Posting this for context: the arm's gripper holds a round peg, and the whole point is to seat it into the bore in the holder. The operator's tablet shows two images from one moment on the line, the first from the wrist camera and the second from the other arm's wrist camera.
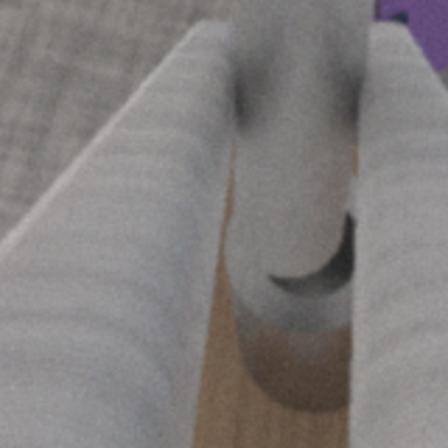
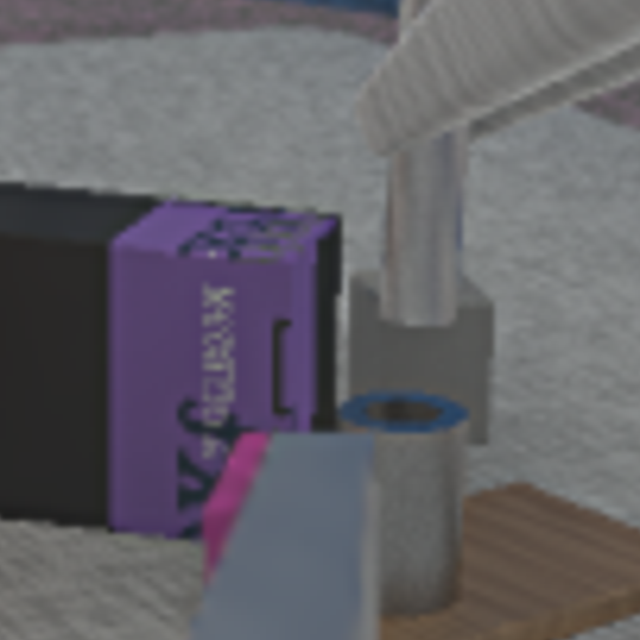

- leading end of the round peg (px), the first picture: (288, 224)
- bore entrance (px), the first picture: (311, 246)
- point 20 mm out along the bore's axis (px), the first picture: (305, 154)
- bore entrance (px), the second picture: (402, 411)
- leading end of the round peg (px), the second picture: (416, 316)
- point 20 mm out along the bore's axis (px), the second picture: (408, 250)
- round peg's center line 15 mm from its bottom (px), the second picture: (426, 190)
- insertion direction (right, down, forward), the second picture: [-0.06, 0.93, 0.37]
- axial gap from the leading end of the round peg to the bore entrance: 13.0 mm
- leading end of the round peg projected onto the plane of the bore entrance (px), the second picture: (412, 420)
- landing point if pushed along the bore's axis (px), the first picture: (293, 280)
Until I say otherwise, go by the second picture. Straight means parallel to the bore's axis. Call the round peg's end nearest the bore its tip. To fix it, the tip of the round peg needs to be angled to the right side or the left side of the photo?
It needs to be angled to the right side.
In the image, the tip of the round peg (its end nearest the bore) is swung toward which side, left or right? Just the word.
left
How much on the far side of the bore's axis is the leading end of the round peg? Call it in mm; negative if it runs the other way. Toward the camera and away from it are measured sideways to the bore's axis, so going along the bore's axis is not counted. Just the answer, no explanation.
-3.3
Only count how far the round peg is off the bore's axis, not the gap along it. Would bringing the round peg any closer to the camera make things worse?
Yes
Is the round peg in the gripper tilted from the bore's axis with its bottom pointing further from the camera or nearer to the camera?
nearer
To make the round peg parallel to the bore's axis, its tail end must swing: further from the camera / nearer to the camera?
nearer
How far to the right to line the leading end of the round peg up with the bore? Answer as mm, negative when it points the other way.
-1.2
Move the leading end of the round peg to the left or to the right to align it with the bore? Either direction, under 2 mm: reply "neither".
neither
